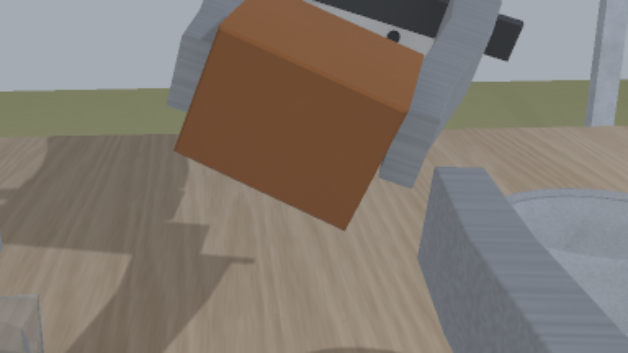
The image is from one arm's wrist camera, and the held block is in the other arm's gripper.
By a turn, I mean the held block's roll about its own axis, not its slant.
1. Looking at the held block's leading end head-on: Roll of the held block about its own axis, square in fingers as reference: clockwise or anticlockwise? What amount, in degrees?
clockwise, 6°
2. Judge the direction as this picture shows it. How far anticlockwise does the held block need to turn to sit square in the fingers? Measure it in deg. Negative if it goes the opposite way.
+6
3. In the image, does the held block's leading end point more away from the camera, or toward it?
toward
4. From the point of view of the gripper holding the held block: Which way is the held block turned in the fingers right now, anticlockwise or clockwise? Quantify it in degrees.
anticlockwise, 6°
